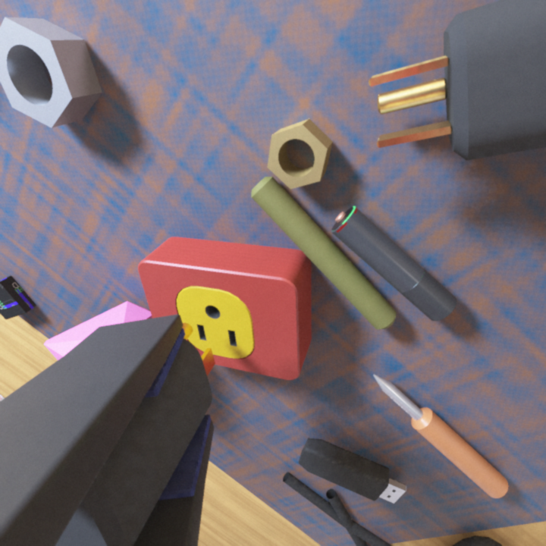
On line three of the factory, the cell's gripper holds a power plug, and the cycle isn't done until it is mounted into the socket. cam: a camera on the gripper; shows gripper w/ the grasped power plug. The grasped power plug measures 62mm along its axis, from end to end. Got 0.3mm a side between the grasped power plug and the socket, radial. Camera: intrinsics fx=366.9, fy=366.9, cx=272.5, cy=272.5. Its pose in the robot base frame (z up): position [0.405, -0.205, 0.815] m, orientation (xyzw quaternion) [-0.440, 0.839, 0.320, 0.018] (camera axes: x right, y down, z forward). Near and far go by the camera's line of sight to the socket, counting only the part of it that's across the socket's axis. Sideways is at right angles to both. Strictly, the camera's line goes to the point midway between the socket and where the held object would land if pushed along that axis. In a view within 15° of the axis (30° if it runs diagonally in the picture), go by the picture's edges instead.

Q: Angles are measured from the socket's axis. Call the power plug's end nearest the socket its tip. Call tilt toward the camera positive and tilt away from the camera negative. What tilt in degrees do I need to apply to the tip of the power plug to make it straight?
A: +10.1°
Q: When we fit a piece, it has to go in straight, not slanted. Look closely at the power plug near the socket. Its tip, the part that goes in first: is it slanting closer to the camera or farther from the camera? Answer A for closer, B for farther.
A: B
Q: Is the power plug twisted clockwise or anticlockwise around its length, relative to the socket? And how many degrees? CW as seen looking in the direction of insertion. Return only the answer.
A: 9.6° anticlockwise
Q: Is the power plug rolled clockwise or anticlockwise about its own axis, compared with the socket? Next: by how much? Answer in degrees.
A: 9.6° anticlockwise
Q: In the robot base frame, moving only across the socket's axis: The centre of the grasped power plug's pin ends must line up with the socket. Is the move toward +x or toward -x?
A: -x
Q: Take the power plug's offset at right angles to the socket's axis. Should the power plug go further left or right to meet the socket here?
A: right
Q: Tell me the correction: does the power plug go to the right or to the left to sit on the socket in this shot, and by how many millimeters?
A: To the right, 3.1 millimeters
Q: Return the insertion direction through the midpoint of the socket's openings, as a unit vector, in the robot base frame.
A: [0.00, 0.00, -1.00]
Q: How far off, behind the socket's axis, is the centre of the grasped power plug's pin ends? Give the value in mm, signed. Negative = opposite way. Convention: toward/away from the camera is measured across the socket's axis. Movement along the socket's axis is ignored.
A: 2.2
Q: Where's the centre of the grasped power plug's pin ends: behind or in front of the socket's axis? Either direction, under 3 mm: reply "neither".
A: neither
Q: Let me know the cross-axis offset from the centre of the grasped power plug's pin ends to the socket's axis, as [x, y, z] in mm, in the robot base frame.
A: [-2.2, -3.1, 0.0]
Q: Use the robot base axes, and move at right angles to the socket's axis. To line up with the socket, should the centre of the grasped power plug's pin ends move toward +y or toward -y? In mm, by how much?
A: 3.1 mm -y
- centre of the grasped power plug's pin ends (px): (191, 342)
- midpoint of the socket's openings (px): (214, 324)
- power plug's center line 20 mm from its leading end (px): (162, 380)
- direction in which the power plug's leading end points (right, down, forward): [0.24, -0.39, 0.89]
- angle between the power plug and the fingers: 13.4°
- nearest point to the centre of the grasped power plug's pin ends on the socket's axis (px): (201, 344)
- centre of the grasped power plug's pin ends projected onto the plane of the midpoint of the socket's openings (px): (205, 323)
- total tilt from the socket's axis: 10.2°
